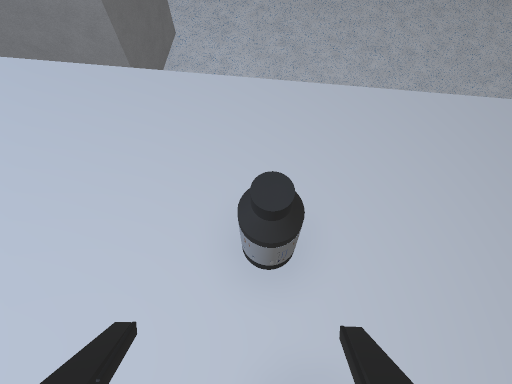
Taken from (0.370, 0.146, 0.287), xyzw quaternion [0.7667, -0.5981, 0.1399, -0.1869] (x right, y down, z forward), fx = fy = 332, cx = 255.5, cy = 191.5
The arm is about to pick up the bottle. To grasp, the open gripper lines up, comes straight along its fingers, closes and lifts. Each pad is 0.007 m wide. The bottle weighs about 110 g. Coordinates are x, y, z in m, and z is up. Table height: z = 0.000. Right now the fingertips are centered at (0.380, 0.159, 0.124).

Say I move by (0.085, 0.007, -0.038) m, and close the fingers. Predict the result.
It's held firmly, and lifts cleanly.
